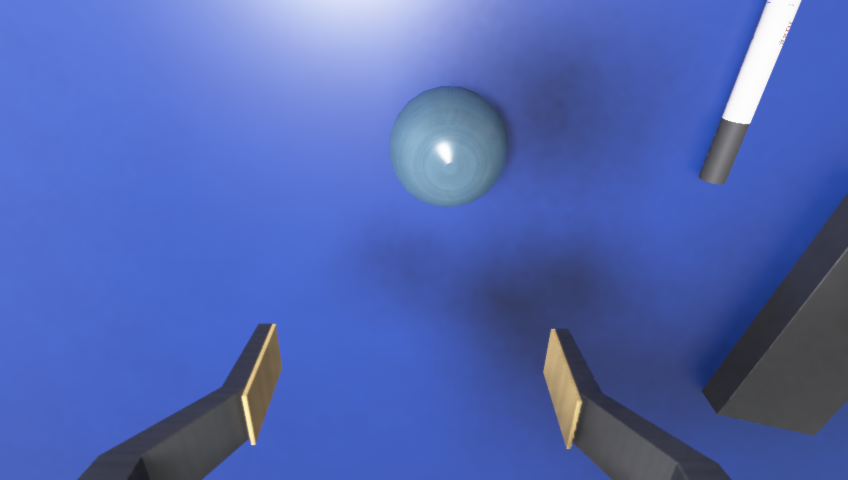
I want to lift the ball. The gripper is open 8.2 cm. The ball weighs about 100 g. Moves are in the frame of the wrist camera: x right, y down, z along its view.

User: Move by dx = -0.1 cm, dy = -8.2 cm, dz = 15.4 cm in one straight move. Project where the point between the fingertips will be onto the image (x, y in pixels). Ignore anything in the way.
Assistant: (417, 160)

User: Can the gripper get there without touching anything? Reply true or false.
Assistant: false

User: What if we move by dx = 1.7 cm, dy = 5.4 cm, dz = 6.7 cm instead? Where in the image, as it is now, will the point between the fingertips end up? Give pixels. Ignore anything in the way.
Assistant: (455, 438)

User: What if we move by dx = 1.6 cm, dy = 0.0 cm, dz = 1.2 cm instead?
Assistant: (462, 340)
